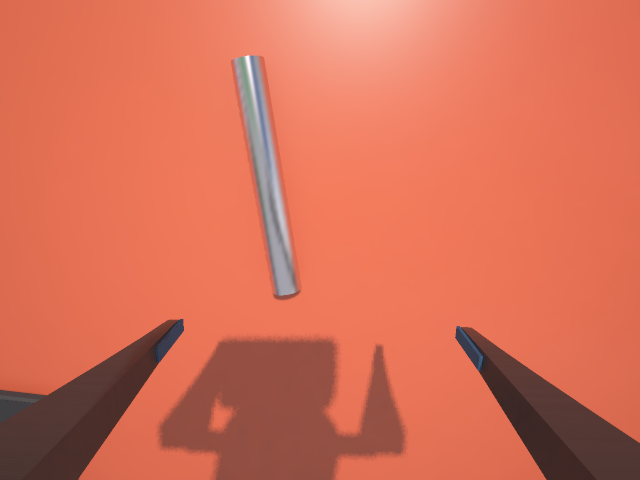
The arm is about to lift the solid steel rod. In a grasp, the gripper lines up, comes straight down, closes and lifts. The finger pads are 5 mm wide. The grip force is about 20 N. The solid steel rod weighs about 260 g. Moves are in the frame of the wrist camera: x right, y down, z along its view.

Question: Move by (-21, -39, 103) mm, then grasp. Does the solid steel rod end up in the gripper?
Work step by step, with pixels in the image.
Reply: Open fingertips: (208, 223) and (361, 227)
Their height above the table: 5 mm
Way in: clear.
The fingers overlap it by 13 mm from their tips.
Width at the pads: 18 mm
Once gripped, the pads press on it about 10° from head-on.
Weight: about 260 g
Center of mass: (268, 182), 26 mm horizontally from the middle of where it's gripped
The pads can hold that.
Answer: Yes.

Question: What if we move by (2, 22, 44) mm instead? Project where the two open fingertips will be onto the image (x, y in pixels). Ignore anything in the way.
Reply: (223, 351) and (426, 357)

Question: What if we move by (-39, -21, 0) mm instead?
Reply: (69, 263) and (340, 270)

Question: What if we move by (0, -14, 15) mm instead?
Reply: (197, 279) and (442, 285)
